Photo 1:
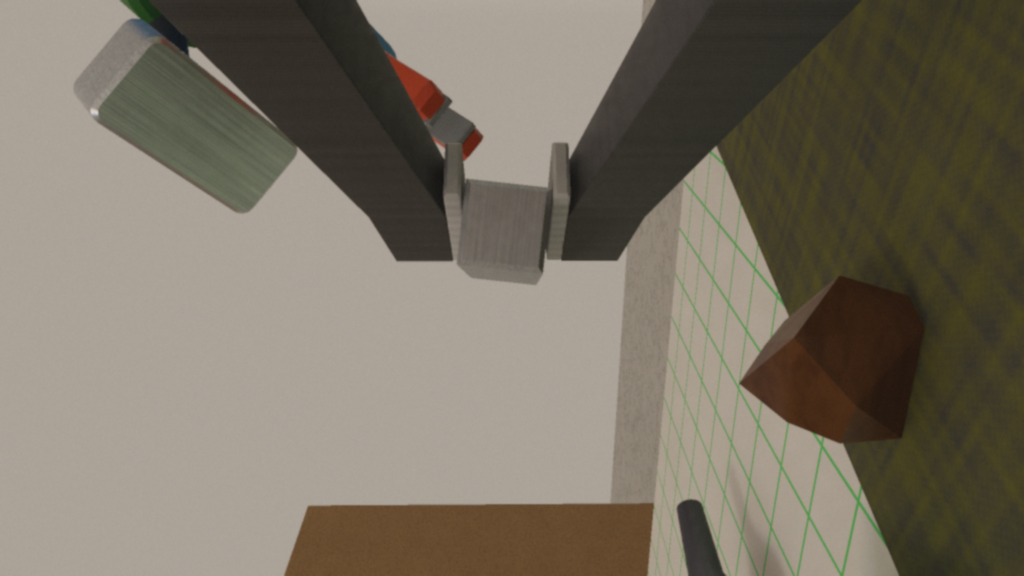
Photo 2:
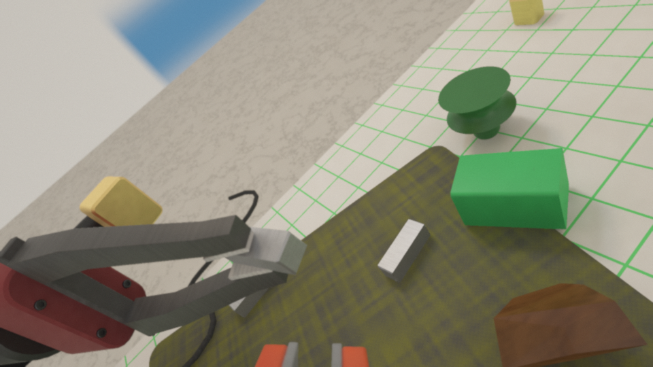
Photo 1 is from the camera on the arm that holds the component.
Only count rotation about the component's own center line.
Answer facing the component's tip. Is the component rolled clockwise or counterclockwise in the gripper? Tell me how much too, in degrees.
Counterclockwise, 6.6°
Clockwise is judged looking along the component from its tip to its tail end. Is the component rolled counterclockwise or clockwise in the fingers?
Counterclockwise
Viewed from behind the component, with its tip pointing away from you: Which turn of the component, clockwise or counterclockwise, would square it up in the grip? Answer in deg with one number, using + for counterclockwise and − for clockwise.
6.6
